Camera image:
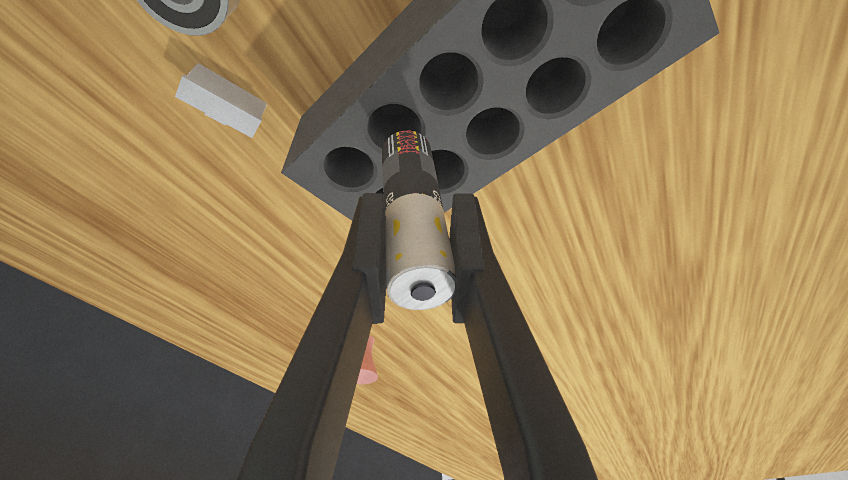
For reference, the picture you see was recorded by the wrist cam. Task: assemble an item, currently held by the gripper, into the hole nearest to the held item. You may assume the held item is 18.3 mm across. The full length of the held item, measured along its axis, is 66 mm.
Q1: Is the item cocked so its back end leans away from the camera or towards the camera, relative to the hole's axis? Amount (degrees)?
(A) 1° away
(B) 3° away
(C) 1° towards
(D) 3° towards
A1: D

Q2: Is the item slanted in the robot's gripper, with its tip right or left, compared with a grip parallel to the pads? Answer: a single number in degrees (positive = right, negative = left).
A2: -5

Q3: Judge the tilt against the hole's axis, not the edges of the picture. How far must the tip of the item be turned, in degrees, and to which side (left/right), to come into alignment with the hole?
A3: 4 degrees, right

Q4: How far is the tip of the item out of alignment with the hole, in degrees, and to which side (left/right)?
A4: 4 degrees, left

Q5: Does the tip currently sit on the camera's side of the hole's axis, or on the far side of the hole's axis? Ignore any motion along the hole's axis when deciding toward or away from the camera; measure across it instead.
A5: Far side

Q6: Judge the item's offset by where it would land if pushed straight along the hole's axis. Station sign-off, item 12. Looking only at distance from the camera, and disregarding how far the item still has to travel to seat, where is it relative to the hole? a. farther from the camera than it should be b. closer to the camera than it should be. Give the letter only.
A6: a
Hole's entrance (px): (394, 131)
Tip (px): (406, 152)
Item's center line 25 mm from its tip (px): (411, 193)
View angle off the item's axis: 32°
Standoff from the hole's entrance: 10.5 mm
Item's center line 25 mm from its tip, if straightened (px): (406, 196)
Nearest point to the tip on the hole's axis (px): (393, 146)
